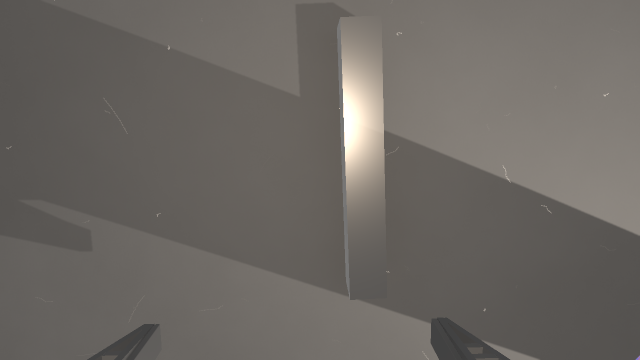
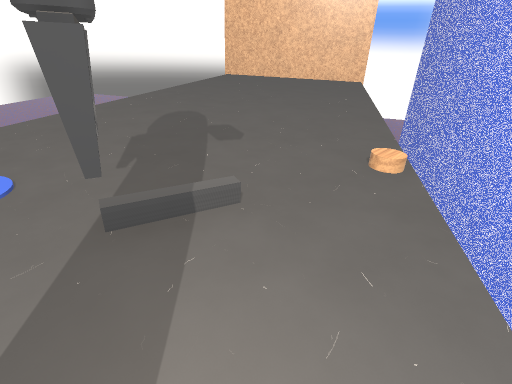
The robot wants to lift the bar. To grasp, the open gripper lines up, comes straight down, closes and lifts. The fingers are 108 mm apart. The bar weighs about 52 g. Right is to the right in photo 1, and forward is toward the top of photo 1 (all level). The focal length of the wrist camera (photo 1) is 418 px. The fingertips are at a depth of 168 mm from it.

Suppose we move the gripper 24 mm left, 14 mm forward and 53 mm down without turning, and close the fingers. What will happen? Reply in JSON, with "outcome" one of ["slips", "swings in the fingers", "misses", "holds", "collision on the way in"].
{"outcome": "collision on the way in"}

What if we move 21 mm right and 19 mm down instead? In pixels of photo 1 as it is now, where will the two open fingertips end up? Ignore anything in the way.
[222, 314] and [464, 309]

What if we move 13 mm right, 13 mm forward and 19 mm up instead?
[176, 330] and [482, 324]
